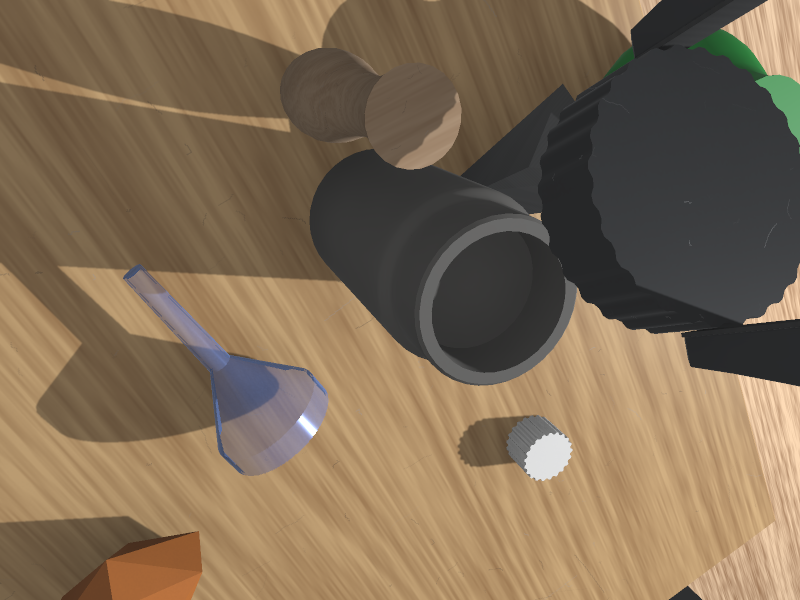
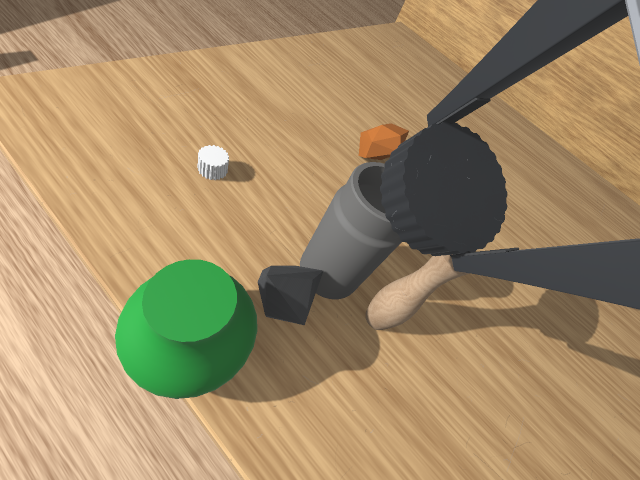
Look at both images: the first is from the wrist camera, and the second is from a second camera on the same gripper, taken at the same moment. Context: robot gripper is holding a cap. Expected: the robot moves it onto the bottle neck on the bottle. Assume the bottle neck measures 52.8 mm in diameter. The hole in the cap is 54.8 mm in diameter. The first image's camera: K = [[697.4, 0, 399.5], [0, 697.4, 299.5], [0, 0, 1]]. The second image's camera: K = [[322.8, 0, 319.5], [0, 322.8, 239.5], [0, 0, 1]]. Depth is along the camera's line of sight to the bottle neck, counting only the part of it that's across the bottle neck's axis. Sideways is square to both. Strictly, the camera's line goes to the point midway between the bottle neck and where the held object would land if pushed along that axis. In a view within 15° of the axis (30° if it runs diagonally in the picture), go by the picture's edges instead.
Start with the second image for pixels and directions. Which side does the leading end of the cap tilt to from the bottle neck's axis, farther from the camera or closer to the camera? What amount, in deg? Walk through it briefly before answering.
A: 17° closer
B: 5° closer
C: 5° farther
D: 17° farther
Leading end at (432, 195)
10 mm back along its center line: (446, 190)
If it were straight, that would be at (444, 182)
The difference has a component of 3.6 px closer to the camera
At about 1.21 px/mm, that's 3.6 / 1.21 = 3.0 mm
Its tail end leans asin(3.0 / 10) = 17° that way, so its leading end points farther from the camera
Final answer: D
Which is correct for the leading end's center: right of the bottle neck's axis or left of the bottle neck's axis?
Right
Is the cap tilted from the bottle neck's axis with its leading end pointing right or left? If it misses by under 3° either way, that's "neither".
Left
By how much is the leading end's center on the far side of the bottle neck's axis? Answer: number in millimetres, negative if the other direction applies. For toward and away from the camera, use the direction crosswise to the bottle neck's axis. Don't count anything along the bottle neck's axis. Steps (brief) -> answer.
The second image: leading end at (432, 195), bottle neck at (388, 190)
The first image: leading end at (649, 204), bottle neck at (500, 304)
Let g be the gap along the axis, d the offset away from the second image's camera, and s the offset to the right in the second image
s ≈ 20.9 mm
In the second image it looks 9.7 mm out along the axis: 0.79 g + 0.61 d - 0.04 s = 9.7
In the first image it looks -38.0 mm across the axis (down is positive): 0.95 d - 0.3 s = -38.0
Solving: g = 39.1 mm, d = -33.4 mm
Final answer: -33.4
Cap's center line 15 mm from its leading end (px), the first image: (699, 186)
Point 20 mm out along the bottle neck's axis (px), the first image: (536, 329)
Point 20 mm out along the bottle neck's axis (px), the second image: (404, 168)
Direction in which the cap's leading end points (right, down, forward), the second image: [-0.37, 0.12, 0.92]
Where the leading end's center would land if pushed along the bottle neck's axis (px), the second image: (392, 238)
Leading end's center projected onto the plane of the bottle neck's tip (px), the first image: (556, 175)
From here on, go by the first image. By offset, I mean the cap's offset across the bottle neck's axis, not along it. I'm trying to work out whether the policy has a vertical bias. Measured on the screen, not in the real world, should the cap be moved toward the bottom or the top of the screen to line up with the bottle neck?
Bottom
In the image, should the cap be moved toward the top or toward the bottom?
Bottom
